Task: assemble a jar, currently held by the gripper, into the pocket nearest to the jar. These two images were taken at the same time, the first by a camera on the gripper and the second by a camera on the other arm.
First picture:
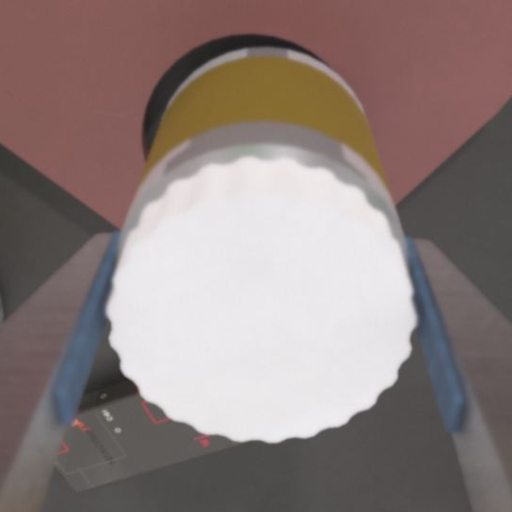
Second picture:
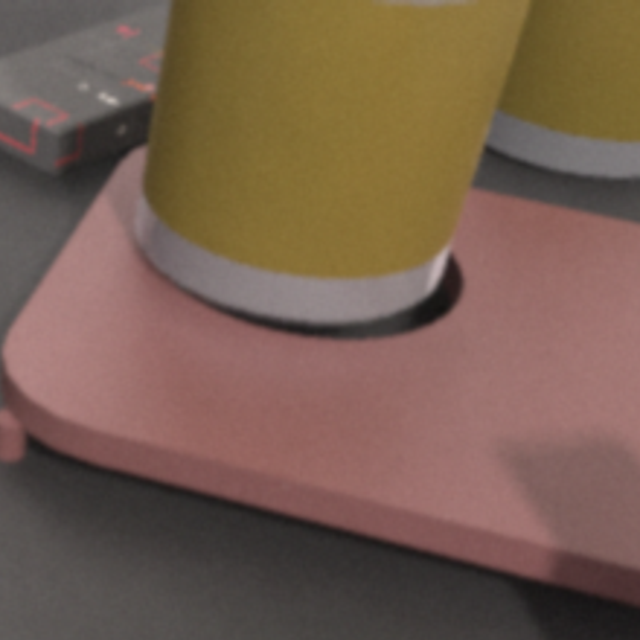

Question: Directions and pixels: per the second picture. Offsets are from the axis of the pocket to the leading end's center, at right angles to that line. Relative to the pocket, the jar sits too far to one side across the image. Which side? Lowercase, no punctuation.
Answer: left
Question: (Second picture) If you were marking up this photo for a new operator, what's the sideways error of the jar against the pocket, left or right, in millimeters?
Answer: Left, 3.5 mm
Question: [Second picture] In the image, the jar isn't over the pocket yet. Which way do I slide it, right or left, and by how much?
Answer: Right, 3.5 mm
